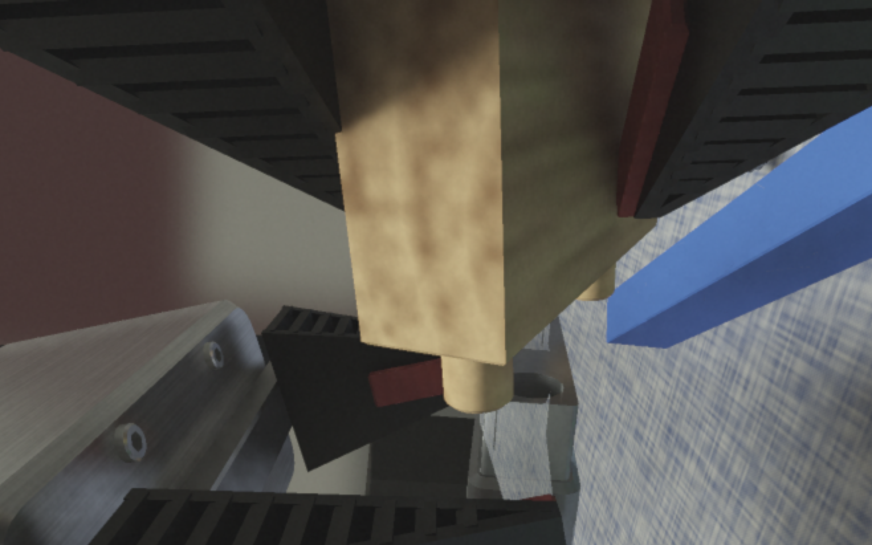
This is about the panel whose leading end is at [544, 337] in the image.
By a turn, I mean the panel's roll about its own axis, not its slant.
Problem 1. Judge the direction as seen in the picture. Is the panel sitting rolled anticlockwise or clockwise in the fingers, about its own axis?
Clockwise
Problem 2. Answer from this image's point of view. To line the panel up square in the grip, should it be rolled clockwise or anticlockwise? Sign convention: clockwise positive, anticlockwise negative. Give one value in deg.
-23.4
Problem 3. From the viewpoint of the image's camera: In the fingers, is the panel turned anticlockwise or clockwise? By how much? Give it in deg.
Clockwise, 23.4°
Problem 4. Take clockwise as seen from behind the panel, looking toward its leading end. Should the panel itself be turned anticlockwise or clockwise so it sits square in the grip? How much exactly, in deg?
Anticlockwise, 23.4°
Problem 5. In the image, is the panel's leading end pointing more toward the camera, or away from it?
Away
